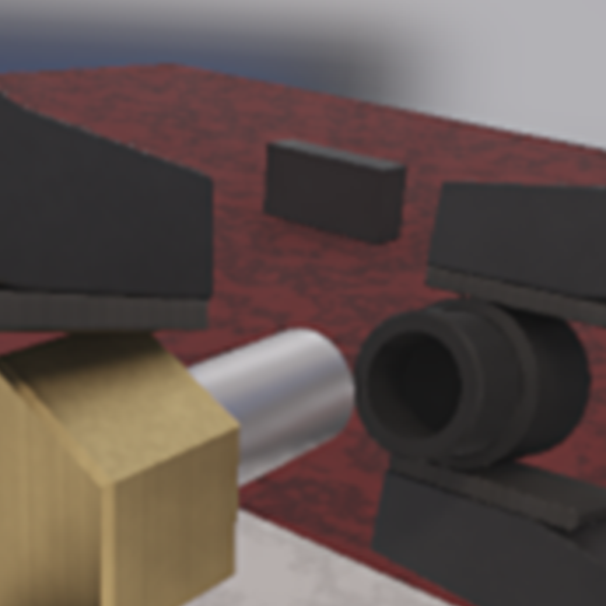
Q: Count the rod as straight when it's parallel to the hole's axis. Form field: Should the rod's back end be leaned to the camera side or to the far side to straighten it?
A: The back end should be leaned 3.6° to the camera side.

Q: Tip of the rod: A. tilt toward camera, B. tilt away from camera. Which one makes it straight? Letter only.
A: B

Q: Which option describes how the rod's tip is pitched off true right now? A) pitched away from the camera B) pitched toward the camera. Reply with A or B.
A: B

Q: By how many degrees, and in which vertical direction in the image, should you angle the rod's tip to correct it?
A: 13.2° down

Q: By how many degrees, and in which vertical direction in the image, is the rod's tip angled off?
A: 13.2° up

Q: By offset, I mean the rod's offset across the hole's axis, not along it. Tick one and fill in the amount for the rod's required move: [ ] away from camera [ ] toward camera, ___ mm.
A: Toward camera, 3 mm

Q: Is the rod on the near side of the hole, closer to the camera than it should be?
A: No
